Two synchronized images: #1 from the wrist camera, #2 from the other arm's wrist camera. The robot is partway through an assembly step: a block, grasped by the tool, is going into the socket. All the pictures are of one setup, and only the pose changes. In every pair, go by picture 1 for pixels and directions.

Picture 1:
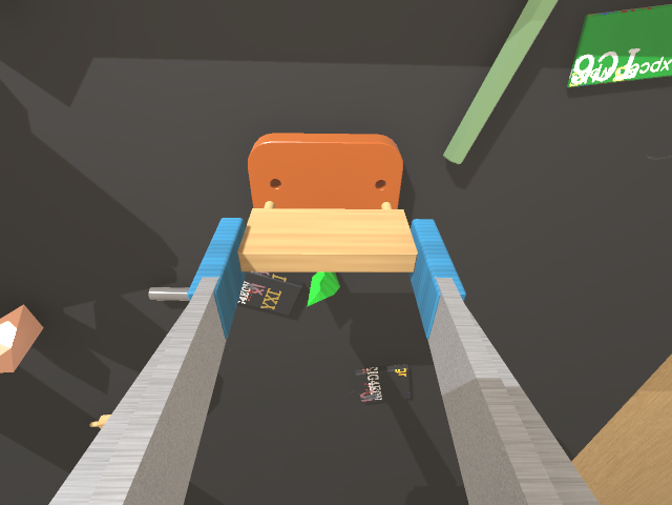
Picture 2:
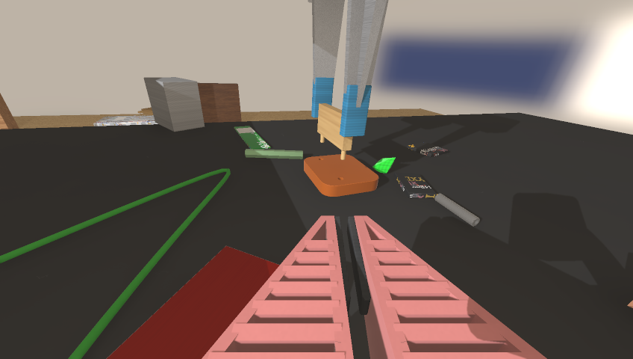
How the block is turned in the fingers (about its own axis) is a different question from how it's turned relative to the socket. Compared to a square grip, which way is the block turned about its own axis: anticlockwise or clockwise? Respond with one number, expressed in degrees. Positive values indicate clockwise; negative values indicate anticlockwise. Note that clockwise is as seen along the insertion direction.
0.0
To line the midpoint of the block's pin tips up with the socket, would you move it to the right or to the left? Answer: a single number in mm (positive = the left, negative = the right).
0.0
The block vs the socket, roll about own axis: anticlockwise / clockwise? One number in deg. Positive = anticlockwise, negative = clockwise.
0.0
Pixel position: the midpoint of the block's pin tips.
[328, 205]

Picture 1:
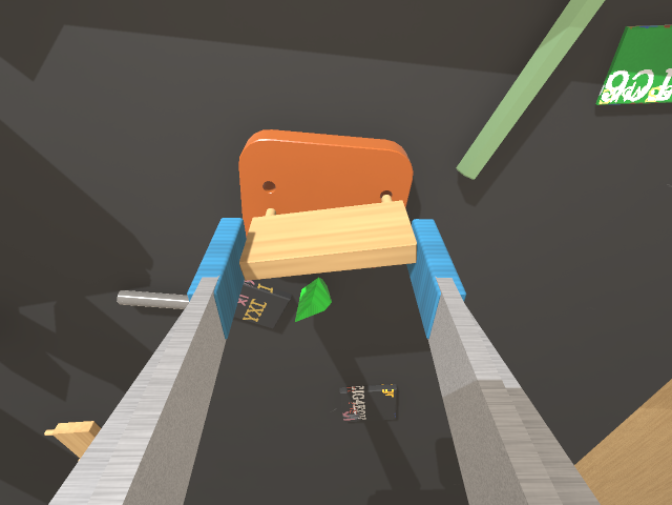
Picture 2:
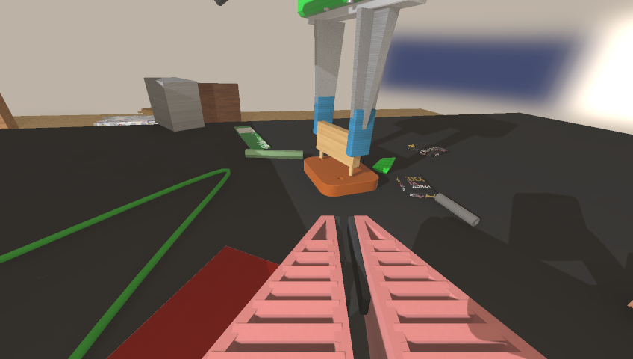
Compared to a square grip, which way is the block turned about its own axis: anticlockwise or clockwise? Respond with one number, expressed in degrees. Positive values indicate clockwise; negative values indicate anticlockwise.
-8.0
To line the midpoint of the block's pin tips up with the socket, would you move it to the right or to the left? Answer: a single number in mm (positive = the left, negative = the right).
0.0
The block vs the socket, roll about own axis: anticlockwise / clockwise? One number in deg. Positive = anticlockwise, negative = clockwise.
12.4
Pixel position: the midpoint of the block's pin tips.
[328, 205]

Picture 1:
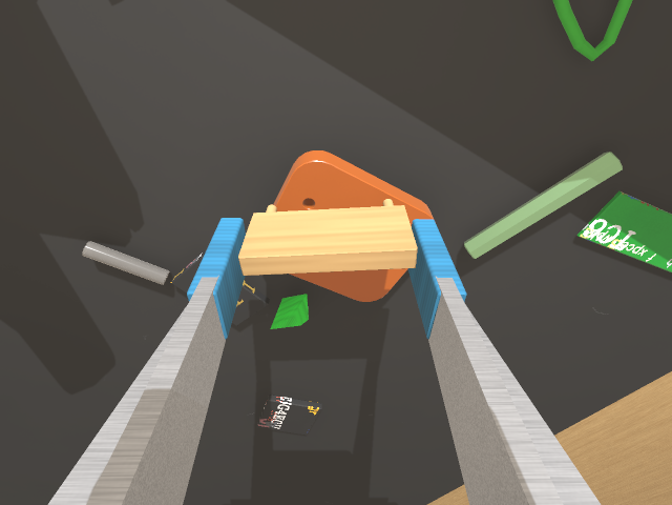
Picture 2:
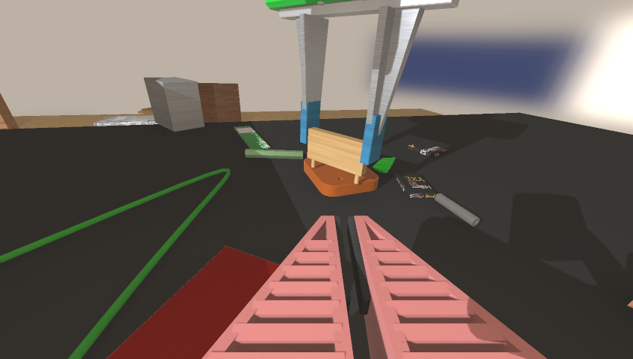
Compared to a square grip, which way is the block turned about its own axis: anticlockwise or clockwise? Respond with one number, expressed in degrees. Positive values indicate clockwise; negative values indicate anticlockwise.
-4.3
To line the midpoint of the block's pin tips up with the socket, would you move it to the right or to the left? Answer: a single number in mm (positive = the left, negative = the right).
-11.5
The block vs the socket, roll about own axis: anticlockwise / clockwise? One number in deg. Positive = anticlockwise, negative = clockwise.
32.2
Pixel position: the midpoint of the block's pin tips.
[329, 205]

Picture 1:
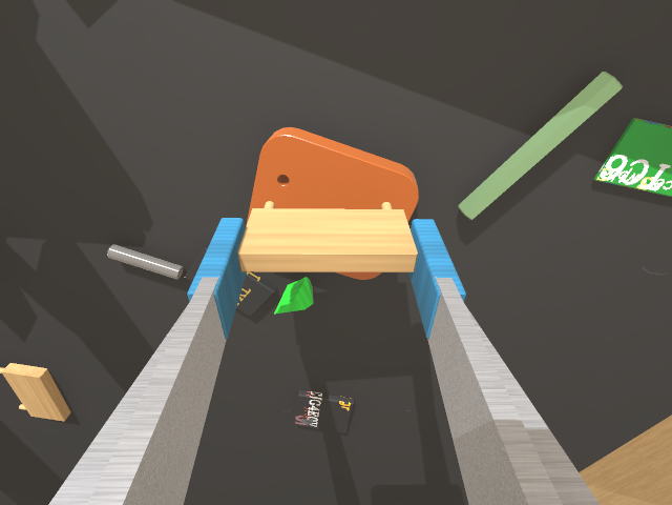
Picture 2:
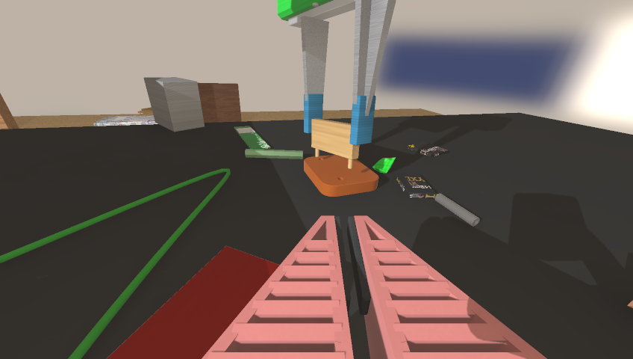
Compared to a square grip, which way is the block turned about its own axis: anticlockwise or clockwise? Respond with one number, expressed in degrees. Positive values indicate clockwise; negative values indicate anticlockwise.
0.0
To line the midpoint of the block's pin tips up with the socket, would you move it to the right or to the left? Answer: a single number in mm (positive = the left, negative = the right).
-2.8
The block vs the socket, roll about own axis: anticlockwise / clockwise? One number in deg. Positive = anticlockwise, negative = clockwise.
16.5
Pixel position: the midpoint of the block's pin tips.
[328, 205]
